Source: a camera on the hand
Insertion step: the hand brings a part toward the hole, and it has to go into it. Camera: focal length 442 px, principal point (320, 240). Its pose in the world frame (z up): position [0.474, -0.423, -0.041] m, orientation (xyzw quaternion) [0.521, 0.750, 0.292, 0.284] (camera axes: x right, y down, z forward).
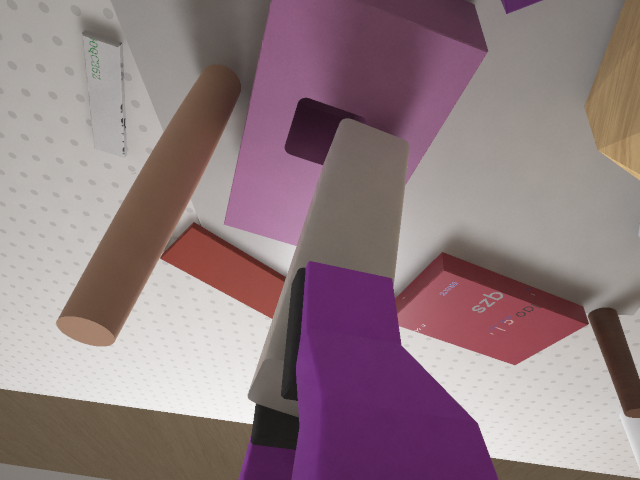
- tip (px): (364, 157)
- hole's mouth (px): (324, 136)
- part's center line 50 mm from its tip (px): (341, 256)
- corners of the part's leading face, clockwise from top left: (342, 115), (412, 143), (383, 194), (320, 171)
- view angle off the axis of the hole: 35.0 deg
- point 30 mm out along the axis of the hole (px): (314, 188)
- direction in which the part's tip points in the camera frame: [0.20, -0.71, 0.67]
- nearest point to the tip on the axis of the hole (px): (322, 148)
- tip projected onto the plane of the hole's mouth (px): (365, 145)
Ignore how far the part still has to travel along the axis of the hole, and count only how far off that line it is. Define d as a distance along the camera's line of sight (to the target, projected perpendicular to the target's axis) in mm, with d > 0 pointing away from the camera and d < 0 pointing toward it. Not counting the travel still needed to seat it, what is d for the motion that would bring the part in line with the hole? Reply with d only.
-1.6
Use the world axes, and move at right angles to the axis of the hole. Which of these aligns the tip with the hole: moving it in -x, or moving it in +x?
+x
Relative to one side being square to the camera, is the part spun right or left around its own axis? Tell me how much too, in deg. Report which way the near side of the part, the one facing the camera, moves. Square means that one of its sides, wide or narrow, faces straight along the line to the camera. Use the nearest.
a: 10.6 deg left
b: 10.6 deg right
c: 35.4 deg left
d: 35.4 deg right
b
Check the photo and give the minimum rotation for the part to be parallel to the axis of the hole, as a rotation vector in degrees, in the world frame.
[-5, 0, 0]
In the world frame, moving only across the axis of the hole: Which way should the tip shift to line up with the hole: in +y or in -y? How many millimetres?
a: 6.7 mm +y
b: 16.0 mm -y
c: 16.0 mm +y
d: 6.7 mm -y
b
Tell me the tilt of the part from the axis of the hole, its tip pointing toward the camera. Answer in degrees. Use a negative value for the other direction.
-0.7
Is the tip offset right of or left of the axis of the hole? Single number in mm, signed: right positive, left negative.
16.0
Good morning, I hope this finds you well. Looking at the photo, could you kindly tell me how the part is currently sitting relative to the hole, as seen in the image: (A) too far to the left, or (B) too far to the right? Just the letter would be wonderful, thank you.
B
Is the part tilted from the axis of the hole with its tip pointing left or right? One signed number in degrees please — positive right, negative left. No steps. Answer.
4.7
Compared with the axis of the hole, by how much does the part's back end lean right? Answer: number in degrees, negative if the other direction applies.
-4.7
